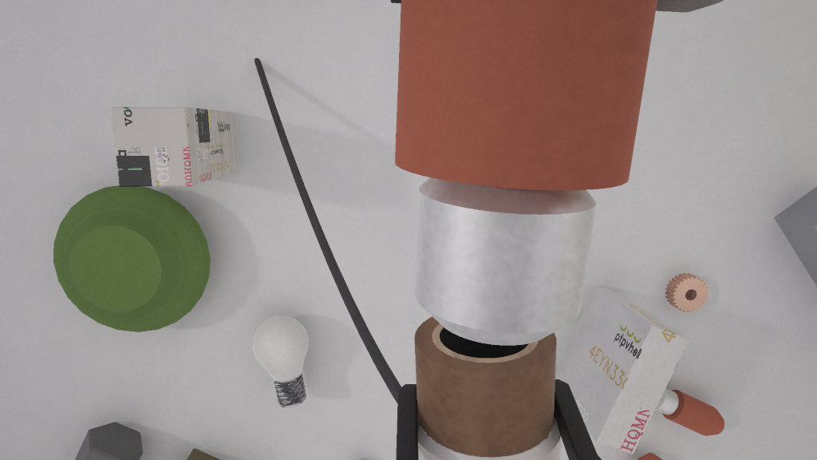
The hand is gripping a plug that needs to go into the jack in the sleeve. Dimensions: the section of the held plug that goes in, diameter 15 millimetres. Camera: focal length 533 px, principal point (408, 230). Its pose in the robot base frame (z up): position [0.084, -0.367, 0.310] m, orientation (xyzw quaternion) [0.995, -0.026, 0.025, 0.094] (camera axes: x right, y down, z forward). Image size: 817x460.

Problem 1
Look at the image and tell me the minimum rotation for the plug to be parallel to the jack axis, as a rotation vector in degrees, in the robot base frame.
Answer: [0, 0, 5]

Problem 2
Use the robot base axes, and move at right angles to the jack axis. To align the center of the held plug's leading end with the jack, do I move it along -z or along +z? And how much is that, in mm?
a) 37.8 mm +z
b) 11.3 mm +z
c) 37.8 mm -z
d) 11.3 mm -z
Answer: c

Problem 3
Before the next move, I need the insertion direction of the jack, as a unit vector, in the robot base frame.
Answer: [0.00, -1.00, -0.09]

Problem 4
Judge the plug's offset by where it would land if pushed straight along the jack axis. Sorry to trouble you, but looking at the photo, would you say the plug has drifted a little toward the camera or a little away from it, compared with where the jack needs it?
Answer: toward

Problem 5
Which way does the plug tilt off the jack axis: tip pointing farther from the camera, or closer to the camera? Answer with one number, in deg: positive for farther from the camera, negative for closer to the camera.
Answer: -1

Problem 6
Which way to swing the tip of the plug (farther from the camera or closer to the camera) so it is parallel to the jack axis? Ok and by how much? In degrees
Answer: farther, 1°

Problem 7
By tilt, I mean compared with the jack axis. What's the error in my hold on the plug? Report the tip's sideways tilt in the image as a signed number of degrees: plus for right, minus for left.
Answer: -5°

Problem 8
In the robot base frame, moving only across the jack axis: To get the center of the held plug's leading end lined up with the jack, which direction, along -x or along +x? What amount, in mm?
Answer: +x, 6.6 mm

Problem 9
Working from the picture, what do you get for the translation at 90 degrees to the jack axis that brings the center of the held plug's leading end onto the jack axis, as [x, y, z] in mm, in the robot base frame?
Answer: [6.6, 3.4, -37.8]

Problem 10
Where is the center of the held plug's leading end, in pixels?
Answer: (493, 318)

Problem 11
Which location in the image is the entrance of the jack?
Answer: (484, 335)

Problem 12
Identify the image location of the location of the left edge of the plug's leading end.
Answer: (436, 312)

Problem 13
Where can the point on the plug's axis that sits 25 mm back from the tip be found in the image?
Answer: (521, 29)

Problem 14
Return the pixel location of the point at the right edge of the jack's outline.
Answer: (530, 337)

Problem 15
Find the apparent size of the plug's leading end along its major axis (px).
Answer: 115 px

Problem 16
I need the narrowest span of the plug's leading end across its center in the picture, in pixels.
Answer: 47 px

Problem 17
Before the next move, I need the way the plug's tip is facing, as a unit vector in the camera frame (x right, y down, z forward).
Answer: [-0.05, 0.96, 0.27]

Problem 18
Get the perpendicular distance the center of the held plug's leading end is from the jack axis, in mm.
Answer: 38.5 mm
